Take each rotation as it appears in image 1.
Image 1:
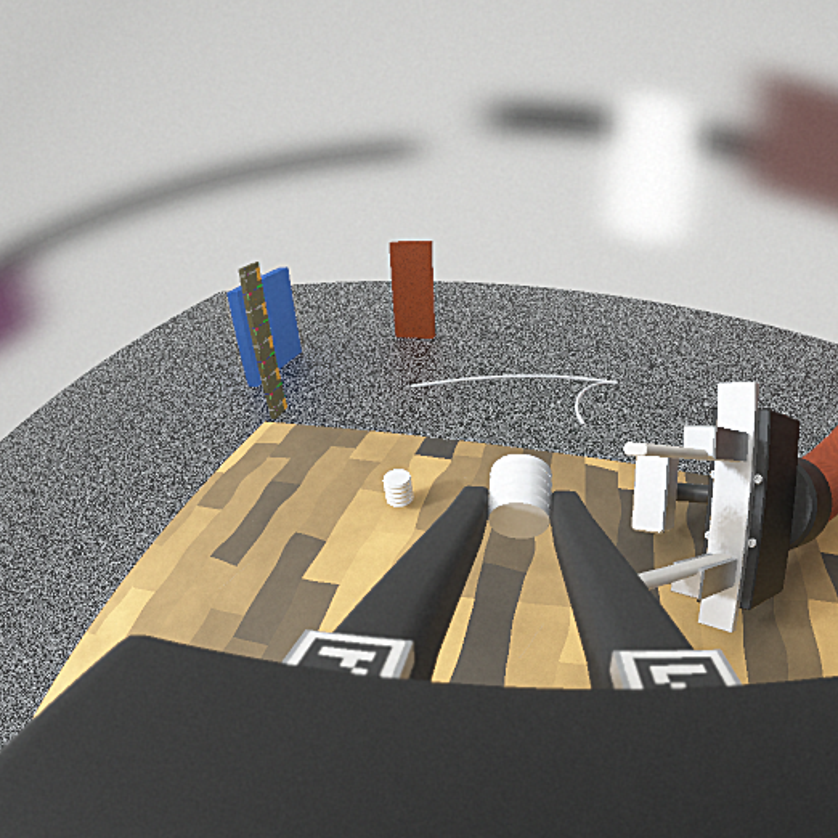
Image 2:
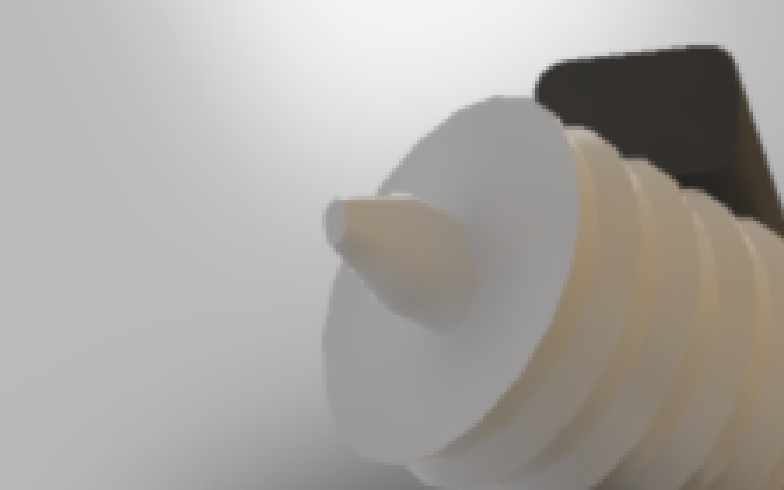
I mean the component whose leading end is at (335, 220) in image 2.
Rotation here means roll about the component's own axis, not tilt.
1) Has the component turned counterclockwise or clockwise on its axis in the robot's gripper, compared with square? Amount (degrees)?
clockwise, 17°
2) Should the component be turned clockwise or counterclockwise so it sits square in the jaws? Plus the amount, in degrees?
counterclockwise, 17°
